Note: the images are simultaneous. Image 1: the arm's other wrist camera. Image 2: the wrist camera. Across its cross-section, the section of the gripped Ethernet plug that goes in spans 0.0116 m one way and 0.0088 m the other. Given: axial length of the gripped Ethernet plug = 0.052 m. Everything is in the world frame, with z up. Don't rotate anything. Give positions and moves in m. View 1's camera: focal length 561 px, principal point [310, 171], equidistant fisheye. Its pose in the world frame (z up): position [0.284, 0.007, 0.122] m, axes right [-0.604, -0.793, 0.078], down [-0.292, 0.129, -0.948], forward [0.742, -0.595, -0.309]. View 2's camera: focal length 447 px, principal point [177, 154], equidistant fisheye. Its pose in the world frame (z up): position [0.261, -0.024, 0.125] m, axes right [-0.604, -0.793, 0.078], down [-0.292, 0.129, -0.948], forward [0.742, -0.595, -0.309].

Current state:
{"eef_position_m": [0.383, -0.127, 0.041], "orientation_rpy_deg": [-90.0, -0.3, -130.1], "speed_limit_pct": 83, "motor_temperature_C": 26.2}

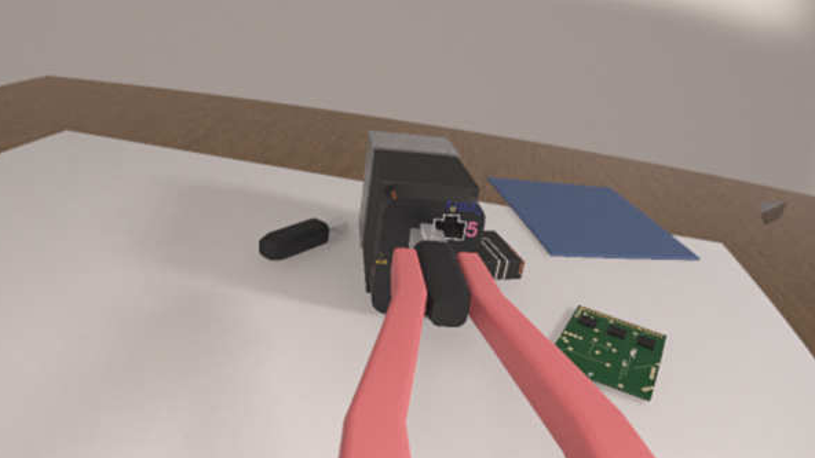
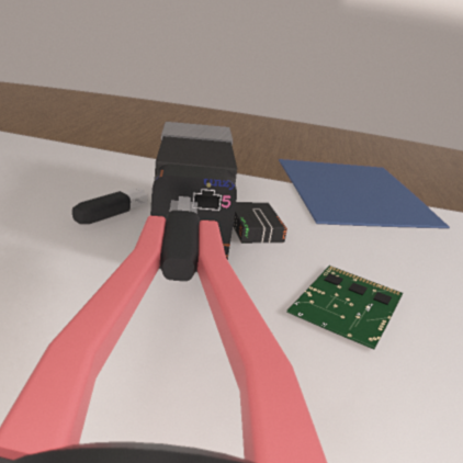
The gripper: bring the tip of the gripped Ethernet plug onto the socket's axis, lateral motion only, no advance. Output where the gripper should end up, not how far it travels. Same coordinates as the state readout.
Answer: [0.376, -0.135, 0.041]
